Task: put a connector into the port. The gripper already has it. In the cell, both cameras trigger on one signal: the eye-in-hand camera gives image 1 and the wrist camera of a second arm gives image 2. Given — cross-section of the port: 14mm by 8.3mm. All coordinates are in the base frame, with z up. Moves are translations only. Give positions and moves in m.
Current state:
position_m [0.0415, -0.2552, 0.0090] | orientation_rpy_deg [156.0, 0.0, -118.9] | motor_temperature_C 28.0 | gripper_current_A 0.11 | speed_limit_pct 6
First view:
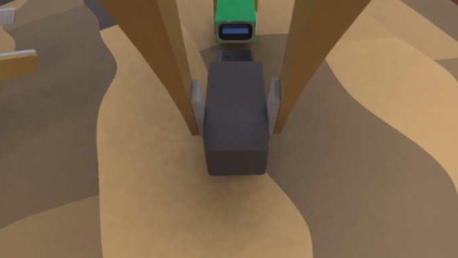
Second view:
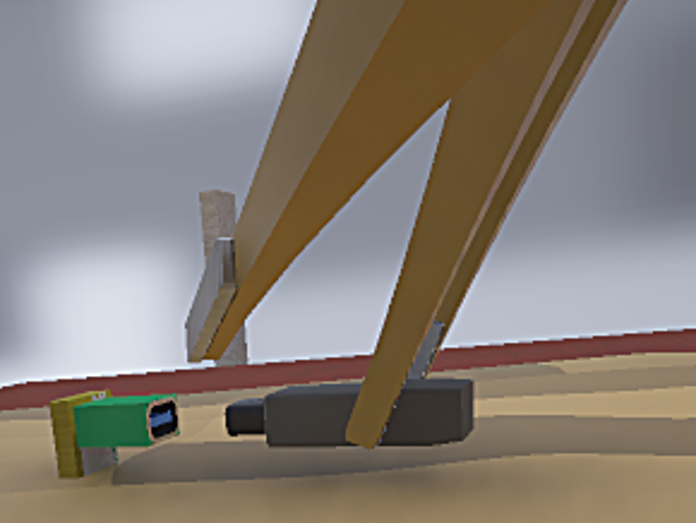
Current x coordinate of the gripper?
0.0415
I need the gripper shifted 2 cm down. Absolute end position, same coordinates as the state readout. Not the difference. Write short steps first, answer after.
Now at [0.0415, -0.2552, 0.0090]
Move by [0.0000, 0.0000, -0.0200]
x: 0.0415 + 0.0000 = 0.0415
y: -0.2552 + 0.0000 = -0.2552
z: 0.0090 - 0.0200 = -0.0110
Answer: [0.0415, -0.2552, -0.0110]
